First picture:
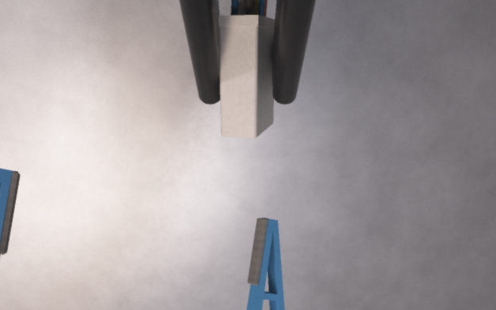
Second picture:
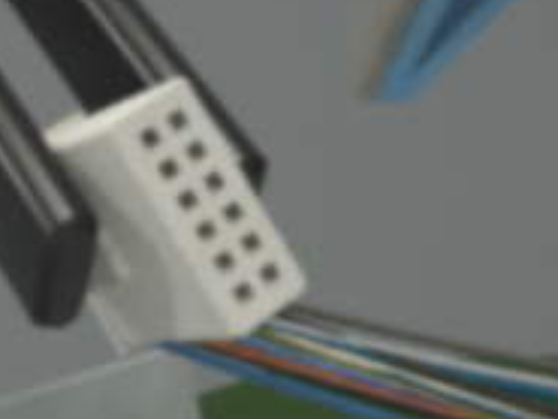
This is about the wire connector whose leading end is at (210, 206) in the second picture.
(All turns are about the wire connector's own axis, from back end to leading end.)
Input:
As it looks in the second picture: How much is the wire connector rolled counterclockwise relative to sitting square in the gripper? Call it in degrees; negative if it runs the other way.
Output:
14
